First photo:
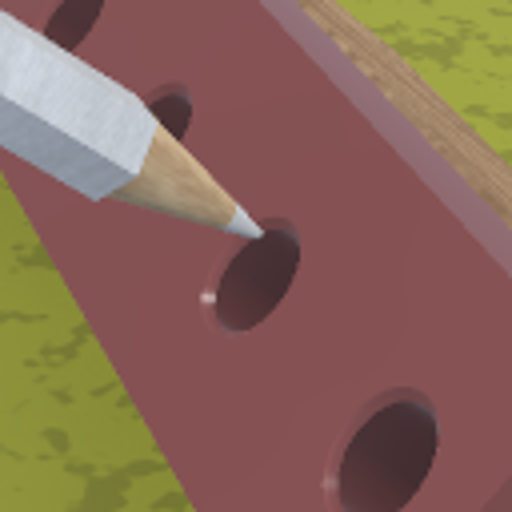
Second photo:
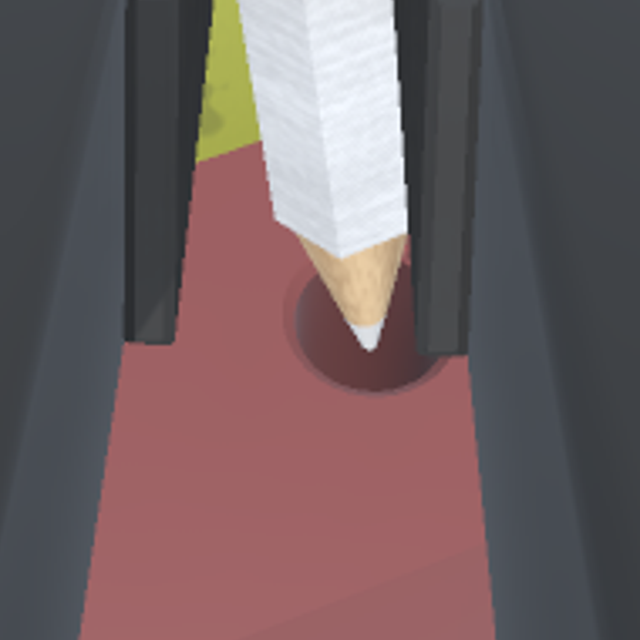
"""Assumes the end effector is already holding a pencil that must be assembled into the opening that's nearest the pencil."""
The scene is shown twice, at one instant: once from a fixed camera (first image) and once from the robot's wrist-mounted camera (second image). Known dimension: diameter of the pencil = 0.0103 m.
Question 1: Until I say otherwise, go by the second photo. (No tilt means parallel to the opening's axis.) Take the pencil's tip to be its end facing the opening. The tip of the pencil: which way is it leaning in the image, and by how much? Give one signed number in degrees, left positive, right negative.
-6°

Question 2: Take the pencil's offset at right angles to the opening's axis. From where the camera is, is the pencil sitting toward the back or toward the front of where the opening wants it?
front
